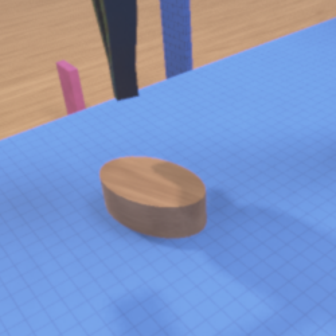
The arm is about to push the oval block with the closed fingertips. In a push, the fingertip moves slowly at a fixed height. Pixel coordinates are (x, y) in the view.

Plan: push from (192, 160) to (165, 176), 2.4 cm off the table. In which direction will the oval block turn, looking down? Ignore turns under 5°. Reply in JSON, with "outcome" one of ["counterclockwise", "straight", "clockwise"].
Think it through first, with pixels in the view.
In the view, it goes mostly left.
The center of mass is at (152, 195). Projected to the push's height, it's at (151, 185).
The push's line passes through the center of mass.
Pushing left, through the center of mass, slides it with almost no turn.
Answer: {"outcome": "straight"}
